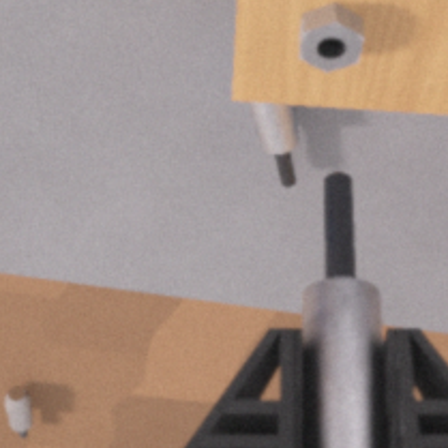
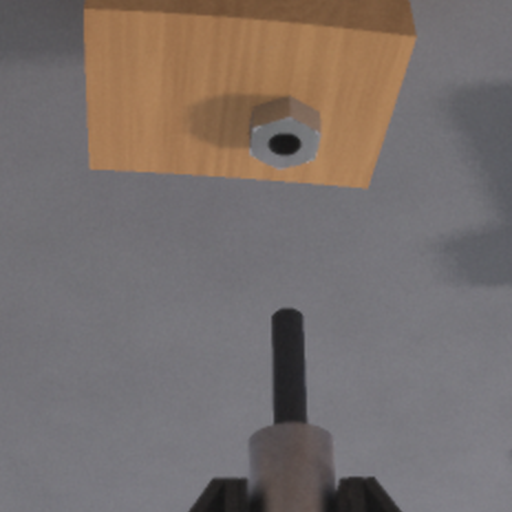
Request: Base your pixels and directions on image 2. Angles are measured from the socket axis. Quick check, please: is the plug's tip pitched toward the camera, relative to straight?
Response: No
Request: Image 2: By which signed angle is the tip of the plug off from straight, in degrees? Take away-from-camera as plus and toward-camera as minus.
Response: +2°
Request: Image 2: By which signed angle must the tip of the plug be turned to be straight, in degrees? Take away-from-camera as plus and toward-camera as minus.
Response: -2°
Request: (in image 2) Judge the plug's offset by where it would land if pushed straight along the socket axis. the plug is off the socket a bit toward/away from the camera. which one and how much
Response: away, 2.5 mm
